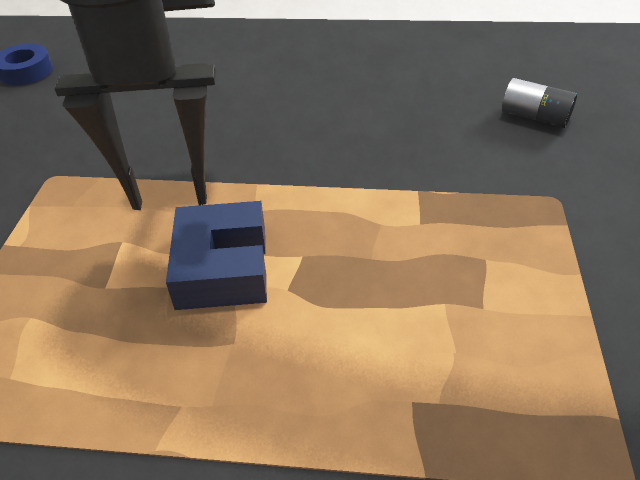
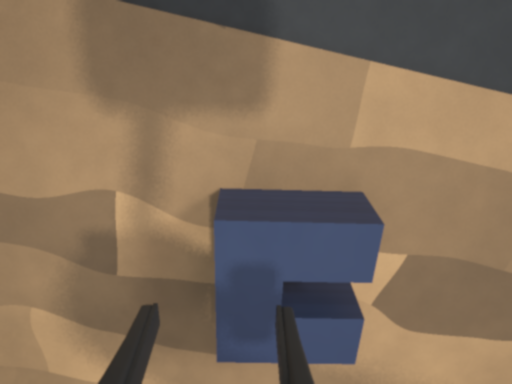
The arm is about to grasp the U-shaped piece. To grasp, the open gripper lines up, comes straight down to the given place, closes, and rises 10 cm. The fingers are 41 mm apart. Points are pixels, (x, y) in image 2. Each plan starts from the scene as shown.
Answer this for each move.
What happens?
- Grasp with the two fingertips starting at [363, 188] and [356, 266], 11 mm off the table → It's held firmly, and lifts cleanly.
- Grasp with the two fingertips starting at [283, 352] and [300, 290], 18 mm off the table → It's held firmly, and lifts cleanly.
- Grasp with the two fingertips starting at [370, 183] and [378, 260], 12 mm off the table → It slips out as the fingers close.
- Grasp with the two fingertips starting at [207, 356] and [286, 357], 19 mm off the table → The fingers miss it, and close on air.
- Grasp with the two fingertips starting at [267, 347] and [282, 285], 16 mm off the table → A finger hits the U-shaped piece on the way in.
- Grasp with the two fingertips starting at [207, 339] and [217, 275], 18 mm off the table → A finger hits the U-shaped piece on the way in.
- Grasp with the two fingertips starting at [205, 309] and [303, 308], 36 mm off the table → The fingers miss it, and close on air.
